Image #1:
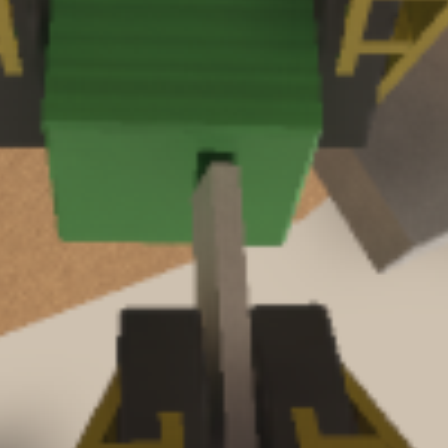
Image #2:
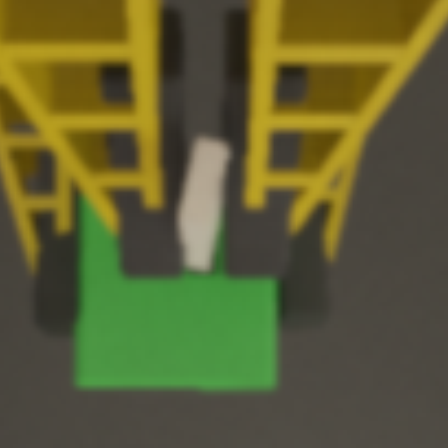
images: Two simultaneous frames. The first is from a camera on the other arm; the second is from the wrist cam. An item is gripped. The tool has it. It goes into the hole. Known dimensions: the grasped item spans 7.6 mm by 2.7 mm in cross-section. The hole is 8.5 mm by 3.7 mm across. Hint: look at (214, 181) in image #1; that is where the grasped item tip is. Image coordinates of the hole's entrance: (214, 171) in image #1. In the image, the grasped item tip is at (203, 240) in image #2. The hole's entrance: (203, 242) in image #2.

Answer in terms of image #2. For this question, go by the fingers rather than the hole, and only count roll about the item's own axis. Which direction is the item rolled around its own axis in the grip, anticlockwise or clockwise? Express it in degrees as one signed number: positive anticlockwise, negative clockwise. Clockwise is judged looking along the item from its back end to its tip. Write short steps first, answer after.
Across its tip, its midline runs from (193, 237) to (213, 242)
Square in the fingers, that would run from (193, 240) to (213, 240)
So it's rolled about 13° clockwise
Final answer: -13
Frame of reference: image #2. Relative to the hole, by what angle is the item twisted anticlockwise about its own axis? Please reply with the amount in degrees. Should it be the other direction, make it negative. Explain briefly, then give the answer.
Across its tip, its midline runs from (193, 237) to (213, 242)
Matched to the hole, that would run from (193, 240) to (213, 240)
So it's rolled about 12° clockwise
Final answer: -12
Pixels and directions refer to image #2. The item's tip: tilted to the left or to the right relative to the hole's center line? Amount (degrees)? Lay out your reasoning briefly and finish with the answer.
Tip at (203, 240)
30 mm back along its center line: (203, 201)
If it were straight, that would be at (192, 201)
The difference has a component of 11.0 px to the right
At about 9.73 px/mm, that's 11.0 / 9.73 = 1.1 mm
Its back end leans asin(1.1 / 30) = 2° that way, so its tip points to the left
Final answer: left, 2°
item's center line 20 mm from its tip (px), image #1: (225, 385)
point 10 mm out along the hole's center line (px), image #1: (215, 266)
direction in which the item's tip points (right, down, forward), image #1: [-0.03, -0.85, 0.52]
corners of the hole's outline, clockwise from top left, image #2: (190, 210), (217, 210), (217, 274), (189, 274)
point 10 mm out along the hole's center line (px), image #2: (200, 231)
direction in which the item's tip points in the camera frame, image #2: [-0.02, 0.15, 0.99]
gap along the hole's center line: 1.2 mm
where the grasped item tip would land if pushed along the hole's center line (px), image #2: (203, 241)
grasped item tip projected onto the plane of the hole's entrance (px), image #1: (214, 171)
